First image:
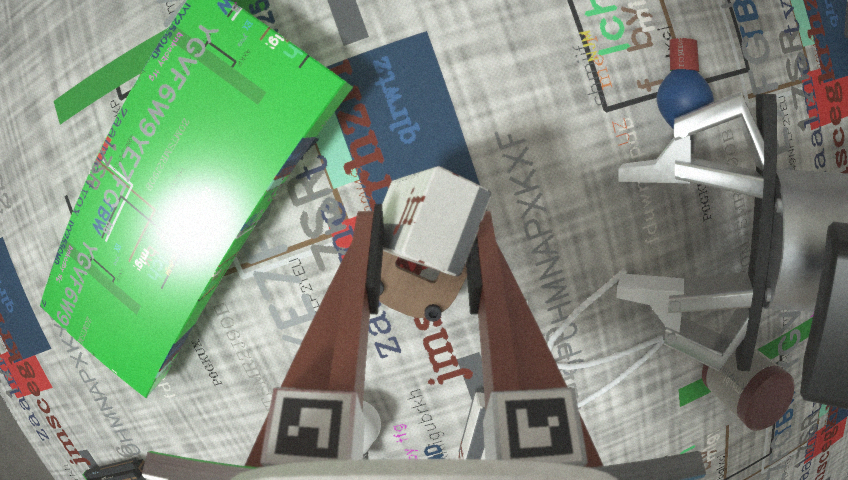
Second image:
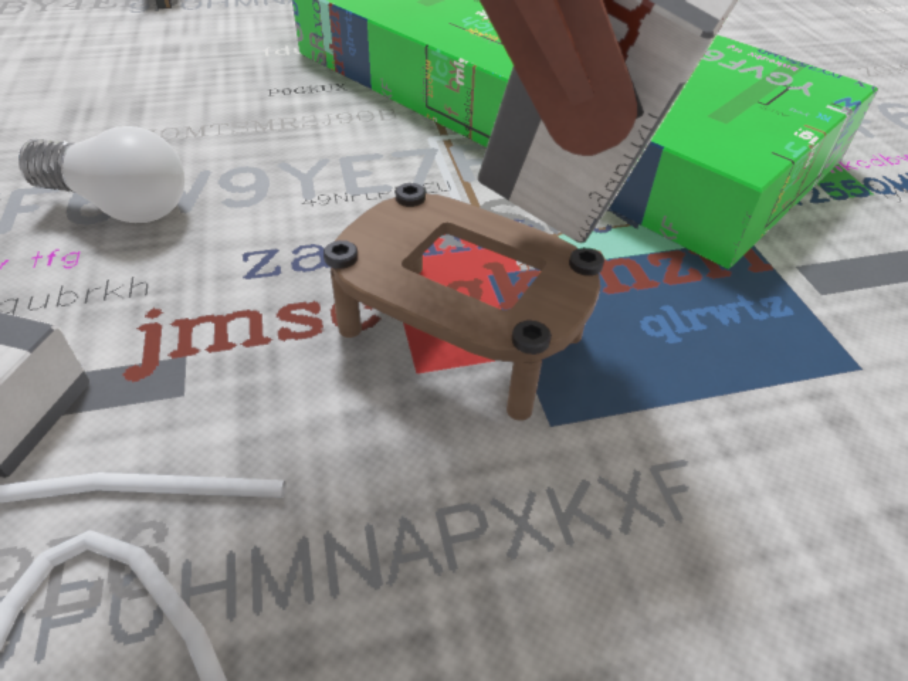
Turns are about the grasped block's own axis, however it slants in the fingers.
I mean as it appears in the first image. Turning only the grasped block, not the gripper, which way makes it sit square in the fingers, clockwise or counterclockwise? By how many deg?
counterclockwise, 22°
